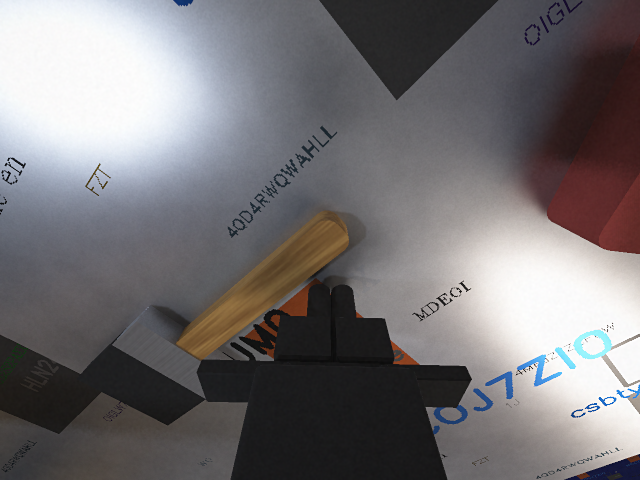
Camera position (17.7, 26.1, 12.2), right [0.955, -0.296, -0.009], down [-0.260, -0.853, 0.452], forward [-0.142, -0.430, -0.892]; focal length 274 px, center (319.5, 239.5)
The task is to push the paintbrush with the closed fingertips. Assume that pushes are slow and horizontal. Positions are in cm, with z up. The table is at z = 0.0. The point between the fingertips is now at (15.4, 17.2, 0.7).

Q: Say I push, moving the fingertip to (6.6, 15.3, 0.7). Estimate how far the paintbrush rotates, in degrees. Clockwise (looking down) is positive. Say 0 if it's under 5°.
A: 0

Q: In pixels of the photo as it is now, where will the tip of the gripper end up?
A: (198, 355)
